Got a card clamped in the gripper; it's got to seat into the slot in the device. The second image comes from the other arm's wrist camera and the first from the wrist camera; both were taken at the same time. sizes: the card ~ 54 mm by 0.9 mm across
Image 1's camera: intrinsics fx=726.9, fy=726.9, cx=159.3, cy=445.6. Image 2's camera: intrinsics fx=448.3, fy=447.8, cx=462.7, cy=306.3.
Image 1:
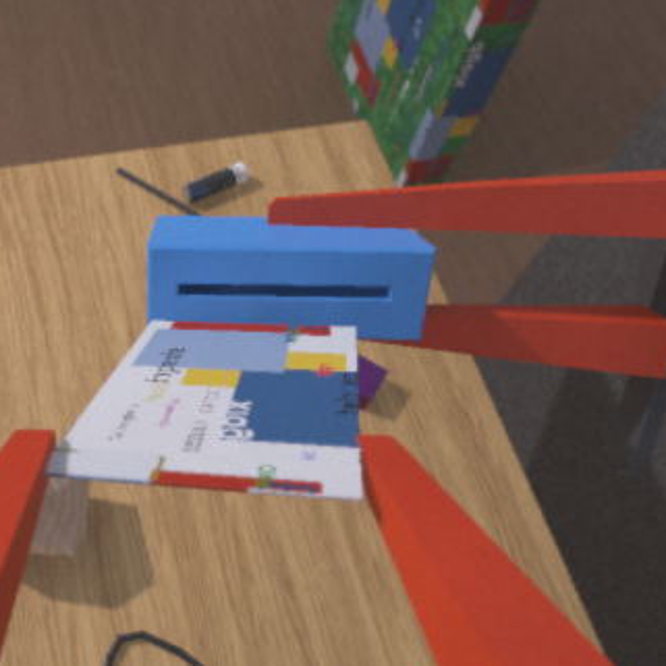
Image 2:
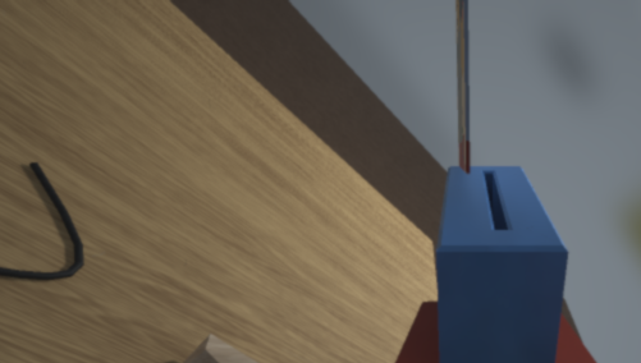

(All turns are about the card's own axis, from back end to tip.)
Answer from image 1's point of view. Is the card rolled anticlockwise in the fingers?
Yes

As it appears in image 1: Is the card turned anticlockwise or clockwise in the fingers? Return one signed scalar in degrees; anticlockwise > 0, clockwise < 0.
3

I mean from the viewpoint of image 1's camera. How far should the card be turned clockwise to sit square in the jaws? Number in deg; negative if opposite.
3

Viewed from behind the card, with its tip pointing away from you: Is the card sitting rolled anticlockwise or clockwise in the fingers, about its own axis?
Anticlockwise
